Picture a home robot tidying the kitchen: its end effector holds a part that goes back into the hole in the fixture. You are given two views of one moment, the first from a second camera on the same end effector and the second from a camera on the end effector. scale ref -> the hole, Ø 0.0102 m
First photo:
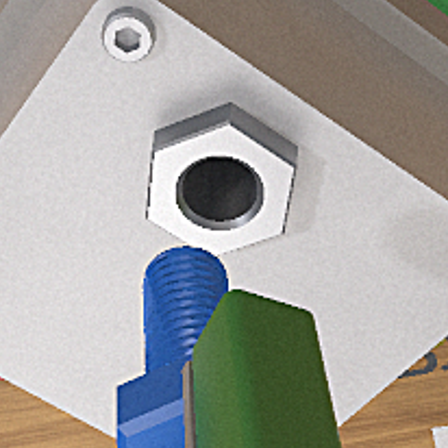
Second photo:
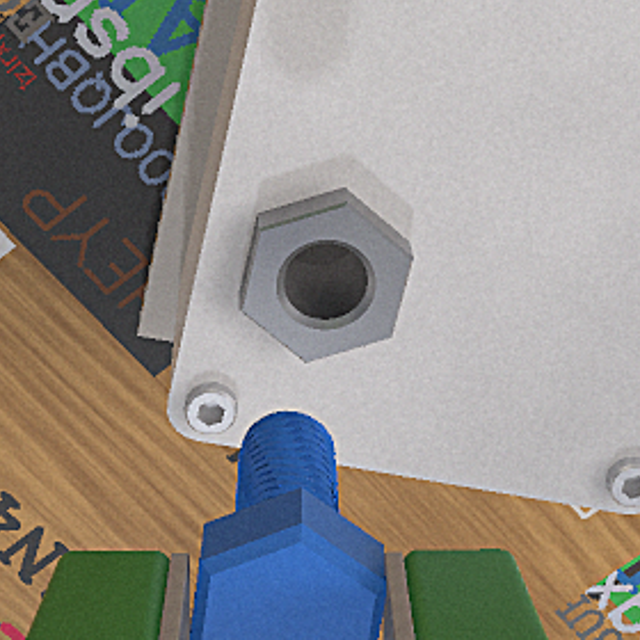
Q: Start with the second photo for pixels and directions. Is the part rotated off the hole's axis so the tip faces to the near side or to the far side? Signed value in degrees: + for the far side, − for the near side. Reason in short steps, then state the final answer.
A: Tip at x=287, y=452
20 mm back along its center line: x=287, y=562
If it were straight, that would be at x=293, y=580
The difference has a component of 17.7 px to the near side
At about 9.38 px/mm, that's 17.7 / 9.38 = 1.9 mm
Its back end leans asin(1.9 / 20) = 5° that way, so its tip points to the far side
Final answer: +5
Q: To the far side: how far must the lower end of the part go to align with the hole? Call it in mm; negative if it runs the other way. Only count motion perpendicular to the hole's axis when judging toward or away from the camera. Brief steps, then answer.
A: The second photo: tip at x=287, y=452, hole at x=326, y=285
The first photo: tip at x=185, y=277, hole at x=219, y=194
Let g be the gap along the axis, d the offset away from the second photo's camera, and s the offset to the right in the second photo
s ≈ -5.9 mm
In the second photo it looks 16.4 mm out along the axis: 0.45 g + 0.89 d + 0.03 s = 16.4
In the first photo it looks 9.7 mm out along the axis: 0.57 g - 0.22 d + 0.79 s = 9.7
Solving: g = 27.1 mm, d = 4.9 mm
Final answer: -4.9
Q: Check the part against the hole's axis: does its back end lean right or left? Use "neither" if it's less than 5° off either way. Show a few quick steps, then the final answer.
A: Tip at x=287, y=452
20 mm back along its center line: x=287, y=562
If it were straight, that would be at x=293, y=580
The difference has a component of 4.8 px left
At about 11.25 px/mm, that's 4.8 / 11.25 = 0.4 mm
Its back end leans asin(0.4 / 20) = 1° that way, so its tip points right
Final answer: neither
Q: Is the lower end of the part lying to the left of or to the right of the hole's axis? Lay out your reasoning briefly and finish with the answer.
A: Tip at x=287, y=452, hole at x=326, y=285
Gap along the axis ≈ 26.9 mm
Pushed straight in, it lands at x=280, y=326
Its miss has a component of 48.8 px left
Scale that way ≈ 8.28 px/mm
Offset = 48.8 / 8.28 = 5.9 mm
Final answer: left
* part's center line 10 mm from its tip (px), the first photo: x=187, y=335
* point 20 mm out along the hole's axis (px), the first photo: x=211, y=289
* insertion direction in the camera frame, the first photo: [0.10, -0.74, 0.66]
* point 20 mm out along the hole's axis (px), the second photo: x=336, y=370
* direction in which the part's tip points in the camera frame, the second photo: [-0.01, -0.23, 0.97]
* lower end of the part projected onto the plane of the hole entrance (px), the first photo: x=198, y=147
